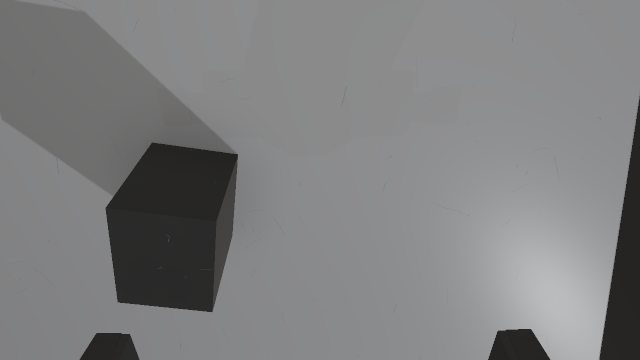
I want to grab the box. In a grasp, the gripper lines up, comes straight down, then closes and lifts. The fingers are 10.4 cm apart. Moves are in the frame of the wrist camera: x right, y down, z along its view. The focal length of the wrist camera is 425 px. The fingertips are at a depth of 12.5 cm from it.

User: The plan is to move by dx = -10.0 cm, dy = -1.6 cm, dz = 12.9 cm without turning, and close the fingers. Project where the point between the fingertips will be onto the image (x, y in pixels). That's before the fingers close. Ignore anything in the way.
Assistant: (150, 236)

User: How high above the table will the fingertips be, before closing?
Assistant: 4.7 cm

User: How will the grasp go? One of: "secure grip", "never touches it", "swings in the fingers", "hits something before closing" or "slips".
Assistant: secure grip

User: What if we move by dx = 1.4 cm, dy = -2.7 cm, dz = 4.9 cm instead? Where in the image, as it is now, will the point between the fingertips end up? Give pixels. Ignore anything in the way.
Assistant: (350, 235)
